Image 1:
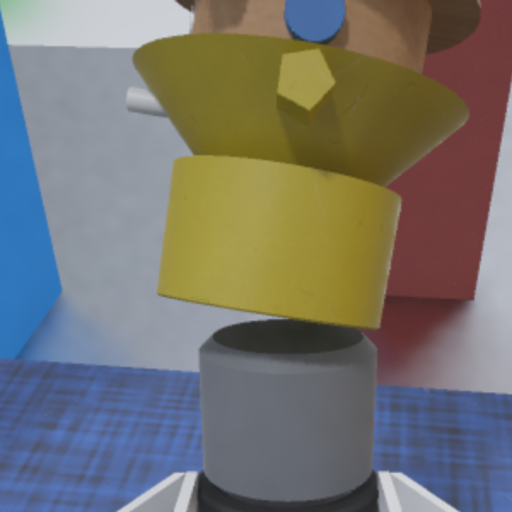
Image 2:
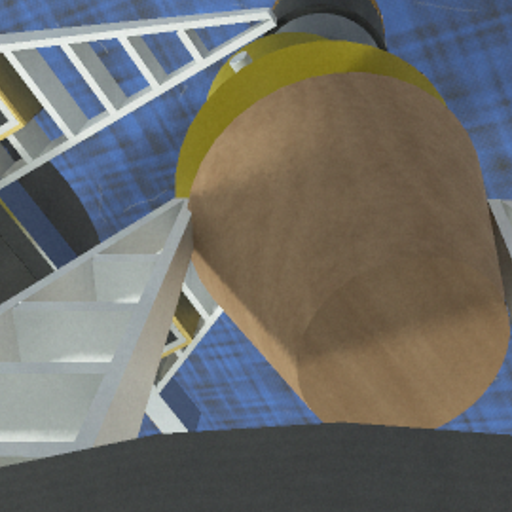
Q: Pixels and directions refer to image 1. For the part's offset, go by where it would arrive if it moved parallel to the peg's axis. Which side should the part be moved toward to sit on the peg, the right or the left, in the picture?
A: right
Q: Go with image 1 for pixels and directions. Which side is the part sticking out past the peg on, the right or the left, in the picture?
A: left
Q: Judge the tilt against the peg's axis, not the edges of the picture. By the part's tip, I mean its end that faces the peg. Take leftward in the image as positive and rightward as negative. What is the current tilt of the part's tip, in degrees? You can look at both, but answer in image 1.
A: 9°
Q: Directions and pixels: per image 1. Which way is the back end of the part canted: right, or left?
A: It's canted right.
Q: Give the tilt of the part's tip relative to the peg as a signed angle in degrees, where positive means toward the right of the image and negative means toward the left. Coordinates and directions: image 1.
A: -9°
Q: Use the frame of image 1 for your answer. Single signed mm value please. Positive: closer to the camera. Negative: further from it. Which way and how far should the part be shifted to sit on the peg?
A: -4.4
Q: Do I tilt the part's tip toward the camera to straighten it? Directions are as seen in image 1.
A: No.
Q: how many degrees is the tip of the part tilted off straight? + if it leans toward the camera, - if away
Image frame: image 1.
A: +10°
